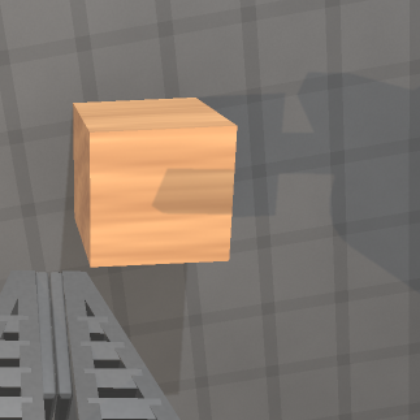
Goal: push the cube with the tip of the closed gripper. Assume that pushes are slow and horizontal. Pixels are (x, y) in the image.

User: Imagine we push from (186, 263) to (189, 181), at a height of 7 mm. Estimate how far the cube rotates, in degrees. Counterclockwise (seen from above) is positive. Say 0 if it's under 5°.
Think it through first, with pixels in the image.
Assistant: In the image, it goes mostly up.
The center of mass is at (146, 177). Projected to the push's height, it's at (136, 163).
The push's line passes right of the center of mass.
Pushing up, right of the center of mass, turns it counterclockwise.
Answer: 21
